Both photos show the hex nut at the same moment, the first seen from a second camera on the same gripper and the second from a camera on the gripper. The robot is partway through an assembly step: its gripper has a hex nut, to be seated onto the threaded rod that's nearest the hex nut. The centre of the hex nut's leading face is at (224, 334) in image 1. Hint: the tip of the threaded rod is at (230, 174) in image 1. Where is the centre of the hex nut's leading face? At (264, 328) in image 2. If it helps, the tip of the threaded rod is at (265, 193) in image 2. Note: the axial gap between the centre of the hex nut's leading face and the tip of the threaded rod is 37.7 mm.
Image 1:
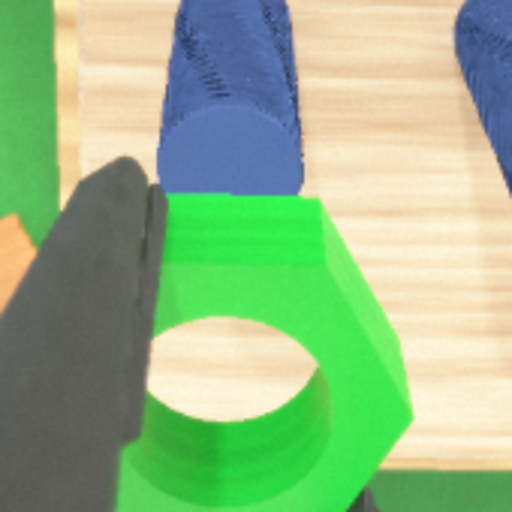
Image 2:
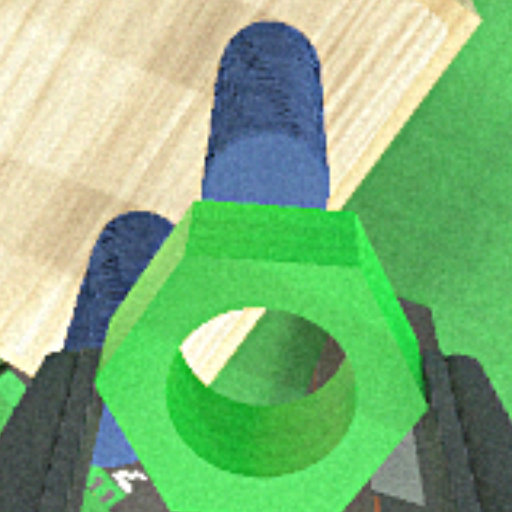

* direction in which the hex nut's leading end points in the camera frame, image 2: [0.01, -0.44, 0.90]
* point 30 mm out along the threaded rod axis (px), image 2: (262, 296)
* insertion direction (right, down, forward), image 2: [0.00, -0.44, 0.90]
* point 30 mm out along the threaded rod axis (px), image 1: (227, 298)
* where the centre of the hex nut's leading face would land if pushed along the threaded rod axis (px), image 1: (228, 171)
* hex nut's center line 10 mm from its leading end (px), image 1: (223, 392)

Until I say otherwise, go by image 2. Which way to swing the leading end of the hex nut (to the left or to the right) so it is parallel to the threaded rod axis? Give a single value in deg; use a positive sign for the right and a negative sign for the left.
-1
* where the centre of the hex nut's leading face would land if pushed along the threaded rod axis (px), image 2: (268, 193)
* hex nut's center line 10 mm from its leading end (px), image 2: (262, 376)
